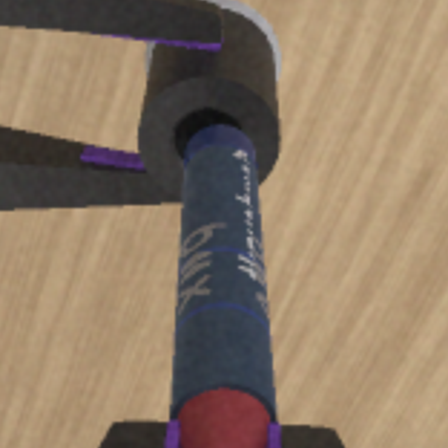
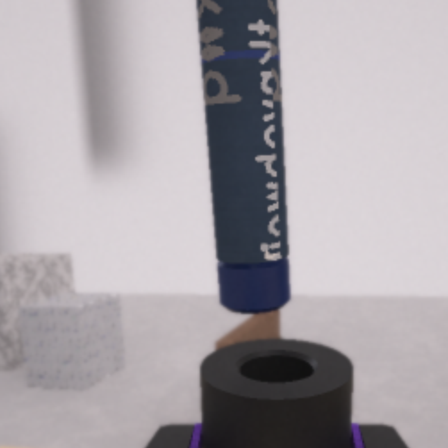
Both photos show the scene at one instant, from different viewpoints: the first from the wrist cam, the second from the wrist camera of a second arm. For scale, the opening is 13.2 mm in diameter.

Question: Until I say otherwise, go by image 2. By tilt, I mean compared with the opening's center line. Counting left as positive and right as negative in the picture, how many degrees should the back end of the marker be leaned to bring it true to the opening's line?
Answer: -2.9°
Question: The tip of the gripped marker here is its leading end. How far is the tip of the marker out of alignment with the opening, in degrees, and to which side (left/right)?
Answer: 2.9 degrees, right
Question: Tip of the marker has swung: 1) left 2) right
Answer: 2
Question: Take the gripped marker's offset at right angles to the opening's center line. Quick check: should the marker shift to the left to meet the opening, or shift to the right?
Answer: It should shift to the right.
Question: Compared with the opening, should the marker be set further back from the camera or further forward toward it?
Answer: Further forward
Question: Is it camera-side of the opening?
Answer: No.
